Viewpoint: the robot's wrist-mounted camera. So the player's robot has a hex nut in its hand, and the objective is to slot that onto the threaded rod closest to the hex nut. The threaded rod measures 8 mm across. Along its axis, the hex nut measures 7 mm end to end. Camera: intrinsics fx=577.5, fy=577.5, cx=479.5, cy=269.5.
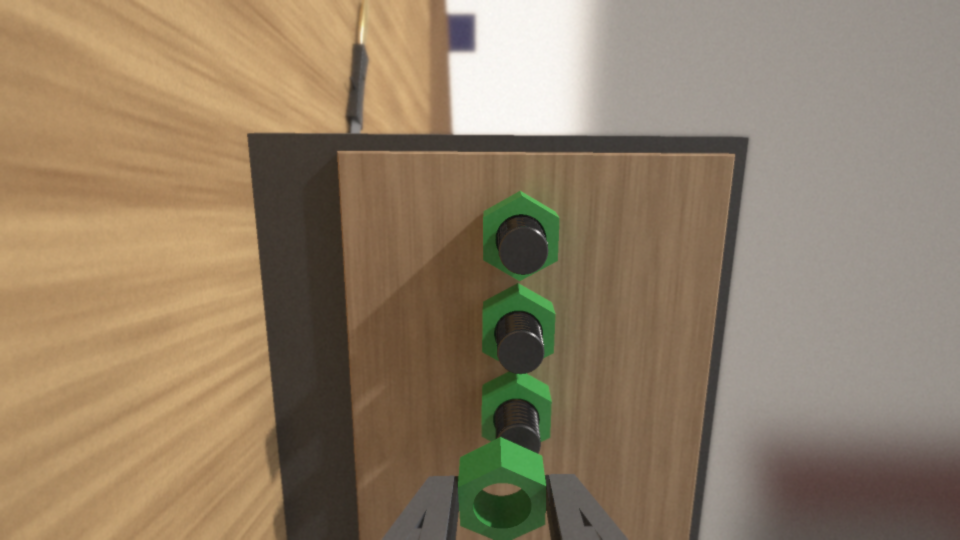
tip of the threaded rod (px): [518, 445]
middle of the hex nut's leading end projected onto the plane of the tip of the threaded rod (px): [500, 448]
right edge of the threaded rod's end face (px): [540, 444]
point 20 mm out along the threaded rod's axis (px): [525, 527]
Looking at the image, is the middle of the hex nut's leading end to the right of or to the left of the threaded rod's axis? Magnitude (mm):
3.1 mm left
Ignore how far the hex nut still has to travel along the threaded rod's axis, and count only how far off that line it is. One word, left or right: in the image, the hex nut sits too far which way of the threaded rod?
left
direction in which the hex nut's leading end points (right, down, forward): [0.01, -0.37, 0.93]
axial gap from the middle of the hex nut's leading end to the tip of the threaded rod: 7.2 mm
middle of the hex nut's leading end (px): [501, 474]
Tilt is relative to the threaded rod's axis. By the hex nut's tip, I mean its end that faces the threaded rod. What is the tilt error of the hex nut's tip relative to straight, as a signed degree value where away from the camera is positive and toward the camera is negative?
-7°
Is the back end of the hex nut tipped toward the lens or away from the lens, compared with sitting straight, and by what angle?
Away from the lens, 7°
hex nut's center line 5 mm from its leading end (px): [502, 497]
